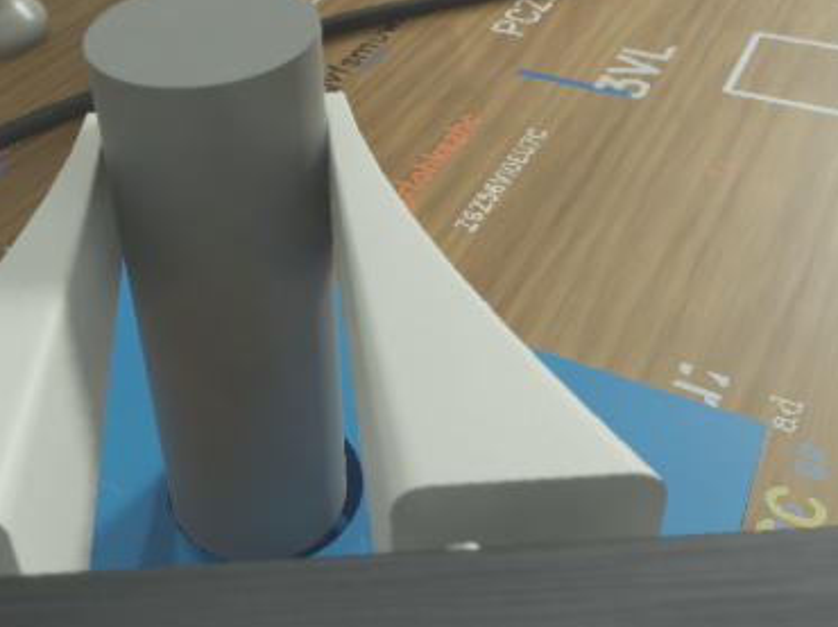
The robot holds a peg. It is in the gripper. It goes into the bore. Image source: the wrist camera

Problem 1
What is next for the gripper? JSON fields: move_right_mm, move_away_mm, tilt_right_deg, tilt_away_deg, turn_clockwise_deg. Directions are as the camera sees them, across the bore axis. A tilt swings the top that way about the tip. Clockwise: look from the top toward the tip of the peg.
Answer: {"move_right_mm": 1.1, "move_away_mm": 0.9, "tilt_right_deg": 0, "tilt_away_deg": 0, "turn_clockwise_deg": 0}
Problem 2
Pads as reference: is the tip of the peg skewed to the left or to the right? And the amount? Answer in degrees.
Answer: 0 deg
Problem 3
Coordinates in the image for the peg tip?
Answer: [257, 485]
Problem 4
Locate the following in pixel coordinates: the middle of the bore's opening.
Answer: [264, 480]
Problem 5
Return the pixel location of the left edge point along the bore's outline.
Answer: [167, 492]
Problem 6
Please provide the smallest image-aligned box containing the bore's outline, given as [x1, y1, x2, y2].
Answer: [167, 407, 362, 566]
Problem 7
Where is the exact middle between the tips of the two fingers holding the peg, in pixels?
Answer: [221, 156]
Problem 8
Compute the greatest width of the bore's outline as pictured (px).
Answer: 196 px
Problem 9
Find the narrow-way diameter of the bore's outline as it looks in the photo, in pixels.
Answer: 159 px
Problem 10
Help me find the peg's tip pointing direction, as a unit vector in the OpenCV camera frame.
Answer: [0.10, 0.84, 0.53]
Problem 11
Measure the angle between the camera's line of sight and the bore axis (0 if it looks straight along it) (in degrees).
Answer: 40 deg
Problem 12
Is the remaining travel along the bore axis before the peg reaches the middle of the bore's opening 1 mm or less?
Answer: yes
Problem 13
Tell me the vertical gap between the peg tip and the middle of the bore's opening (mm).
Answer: 0.2 mm
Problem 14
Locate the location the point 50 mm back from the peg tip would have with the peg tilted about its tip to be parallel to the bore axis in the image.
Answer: [224, 217]
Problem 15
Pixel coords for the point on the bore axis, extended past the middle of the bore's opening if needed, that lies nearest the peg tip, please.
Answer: [264, 479]
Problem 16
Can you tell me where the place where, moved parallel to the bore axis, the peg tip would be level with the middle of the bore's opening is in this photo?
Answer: [257, 486]
